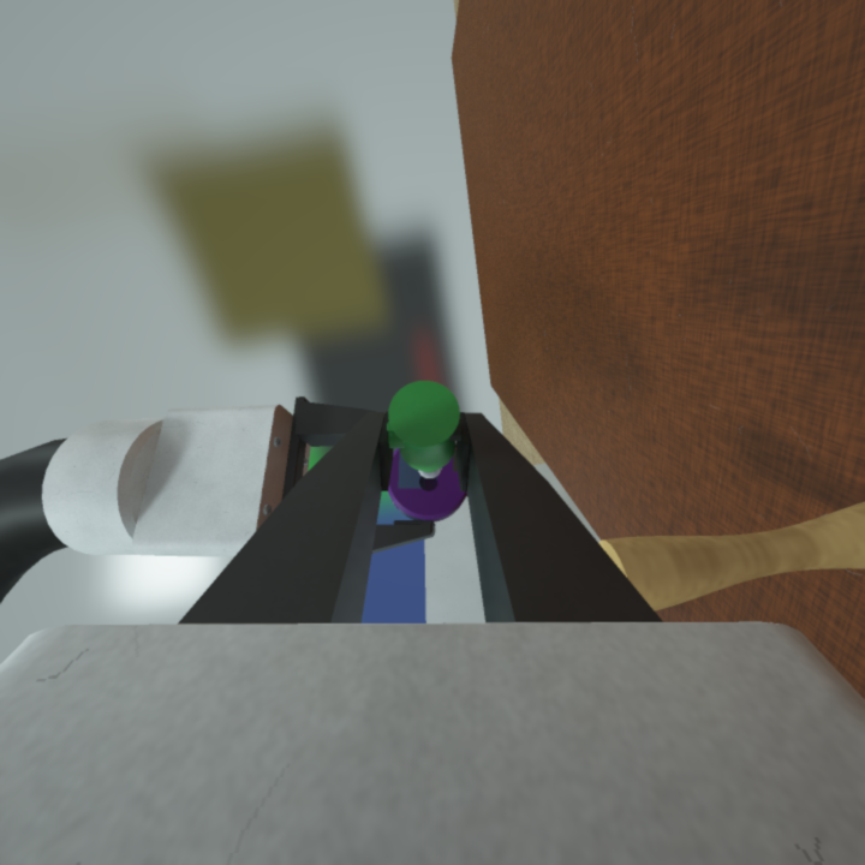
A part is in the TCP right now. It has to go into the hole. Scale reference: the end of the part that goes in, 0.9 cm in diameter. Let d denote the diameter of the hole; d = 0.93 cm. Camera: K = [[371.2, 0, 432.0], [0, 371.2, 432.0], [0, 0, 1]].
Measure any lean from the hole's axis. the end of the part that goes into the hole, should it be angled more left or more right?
left

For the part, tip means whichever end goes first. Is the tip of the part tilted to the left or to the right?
The tip is tilted to the right.

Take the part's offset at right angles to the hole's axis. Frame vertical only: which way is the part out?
Toward the bottom

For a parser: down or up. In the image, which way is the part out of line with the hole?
down

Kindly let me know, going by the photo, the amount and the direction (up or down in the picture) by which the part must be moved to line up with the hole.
Up, 4 mm
